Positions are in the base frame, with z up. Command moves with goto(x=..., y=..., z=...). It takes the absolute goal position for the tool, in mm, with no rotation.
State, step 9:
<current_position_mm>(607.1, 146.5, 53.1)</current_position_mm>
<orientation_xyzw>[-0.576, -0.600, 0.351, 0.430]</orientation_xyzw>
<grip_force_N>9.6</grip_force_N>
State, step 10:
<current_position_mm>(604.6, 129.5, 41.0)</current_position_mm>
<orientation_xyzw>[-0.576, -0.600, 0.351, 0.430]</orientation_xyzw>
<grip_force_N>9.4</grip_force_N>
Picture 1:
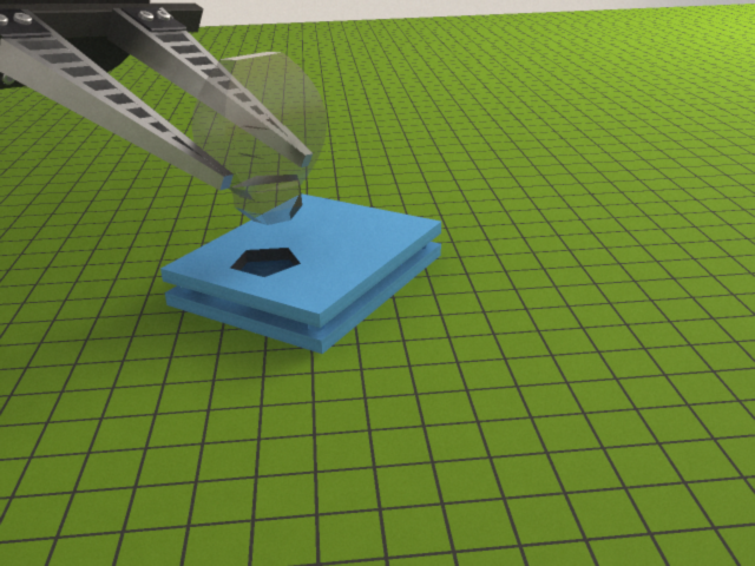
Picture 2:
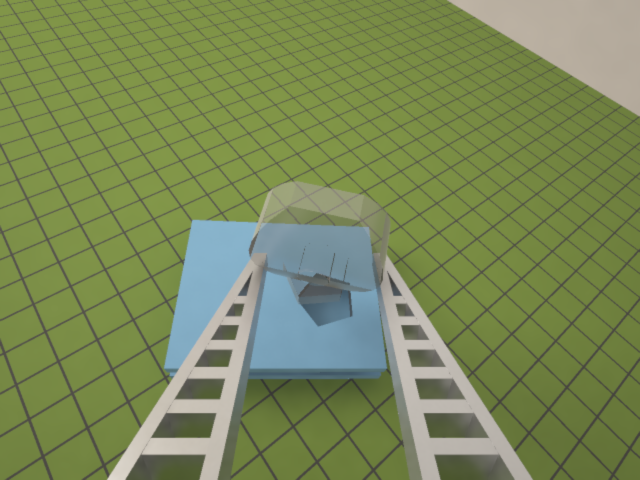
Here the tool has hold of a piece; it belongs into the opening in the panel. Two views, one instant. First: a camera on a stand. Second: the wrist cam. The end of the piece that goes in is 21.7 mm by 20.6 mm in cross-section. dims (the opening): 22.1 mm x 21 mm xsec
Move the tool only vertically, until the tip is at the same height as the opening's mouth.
goto(x=604.6, y=129.5, z=28.7)
